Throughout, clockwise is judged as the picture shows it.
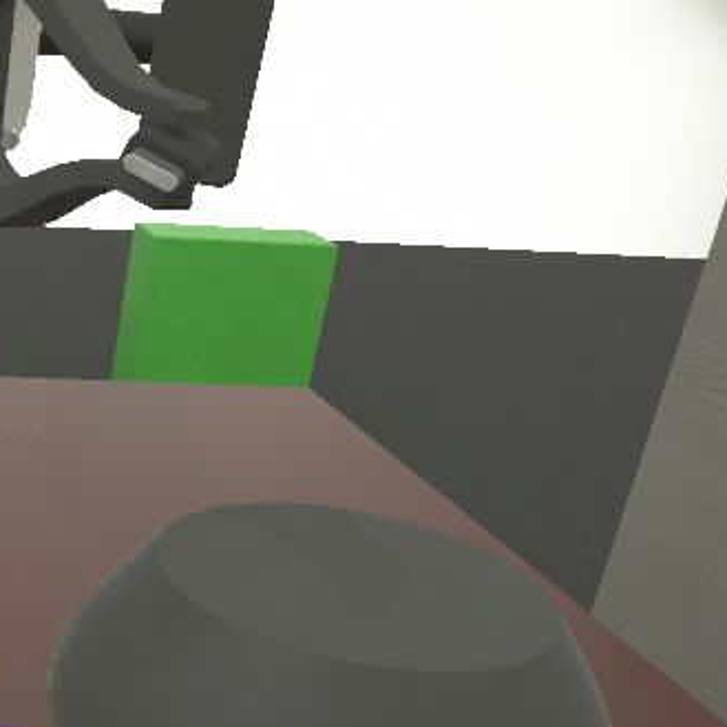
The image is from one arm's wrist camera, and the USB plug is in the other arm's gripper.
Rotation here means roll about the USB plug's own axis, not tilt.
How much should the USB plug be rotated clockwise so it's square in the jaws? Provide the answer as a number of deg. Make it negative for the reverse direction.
-20
